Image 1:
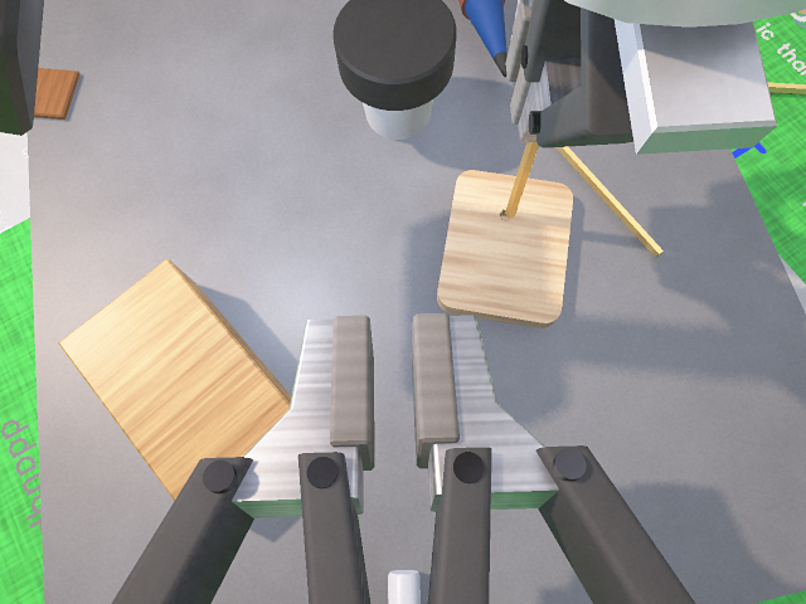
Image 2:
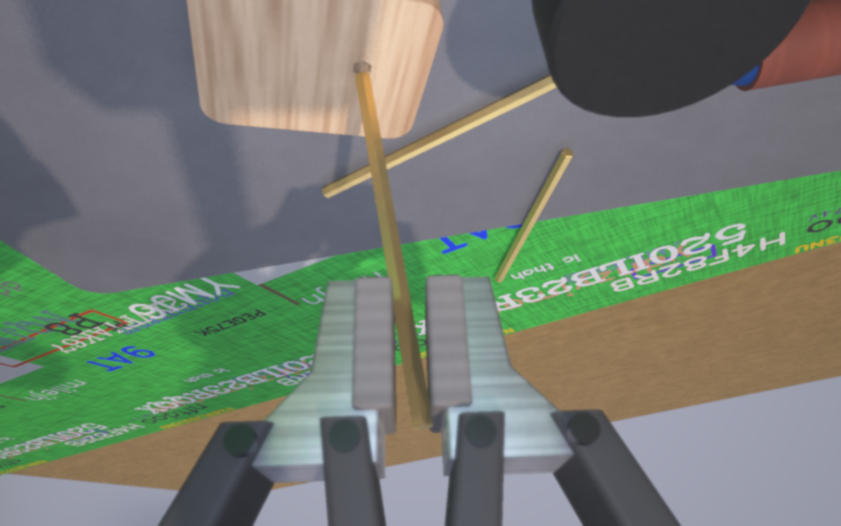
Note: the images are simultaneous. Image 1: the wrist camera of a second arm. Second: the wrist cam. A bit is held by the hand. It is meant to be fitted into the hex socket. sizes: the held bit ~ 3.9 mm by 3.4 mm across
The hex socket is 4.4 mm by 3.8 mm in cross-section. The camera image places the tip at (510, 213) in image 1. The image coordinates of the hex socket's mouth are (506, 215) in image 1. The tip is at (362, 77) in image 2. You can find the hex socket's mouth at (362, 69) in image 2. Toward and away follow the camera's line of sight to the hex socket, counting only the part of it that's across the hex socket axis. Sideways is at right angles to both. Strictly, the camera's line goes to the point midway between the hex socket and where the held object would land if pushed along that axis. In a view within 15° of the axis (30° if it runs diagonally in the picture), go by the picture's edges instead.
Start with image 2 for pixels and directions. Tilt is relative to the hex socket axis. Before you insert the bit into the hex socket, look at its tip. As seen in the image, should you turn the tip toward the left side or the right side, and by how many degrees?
The right side, 5 degrees
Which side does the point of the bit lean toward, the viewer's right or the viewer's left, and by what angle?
The viewer's left, 5°
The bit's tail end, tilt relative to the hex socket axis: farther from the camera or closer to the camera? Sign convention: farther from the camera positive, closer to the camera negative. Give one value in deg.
1
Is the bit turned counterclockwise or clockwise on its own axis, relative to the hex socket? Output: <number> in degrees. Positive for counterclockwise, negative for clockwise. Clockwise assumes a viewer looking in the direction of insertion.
13
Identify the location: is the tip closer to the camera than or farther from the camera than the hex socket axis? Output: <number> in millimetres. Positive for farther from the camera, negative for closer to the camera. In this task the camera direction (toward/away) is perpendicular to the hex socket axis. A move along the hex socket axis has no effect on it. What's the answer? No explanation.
1.2
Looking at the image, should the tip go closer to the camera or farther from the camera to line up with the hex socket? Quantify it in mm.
Closer, 1.2 mm
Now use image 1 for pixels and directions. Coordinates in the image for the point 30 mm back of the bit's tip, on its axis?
(527, 161)
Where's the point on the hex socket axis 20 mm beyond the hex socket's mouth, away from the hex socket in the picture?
(515, 187)
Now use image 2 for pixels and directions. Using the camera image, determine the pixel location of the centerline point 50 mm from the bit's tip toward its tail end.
(395, 264)
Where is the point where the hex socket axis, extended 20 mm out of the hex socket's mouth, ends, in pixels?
(366, 135)
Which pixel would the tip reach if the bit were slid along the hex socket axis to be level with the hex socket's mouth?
(362, 73)
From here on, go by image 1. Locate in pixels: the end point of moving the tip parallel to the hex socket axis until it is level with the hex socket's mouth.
(509, 215)
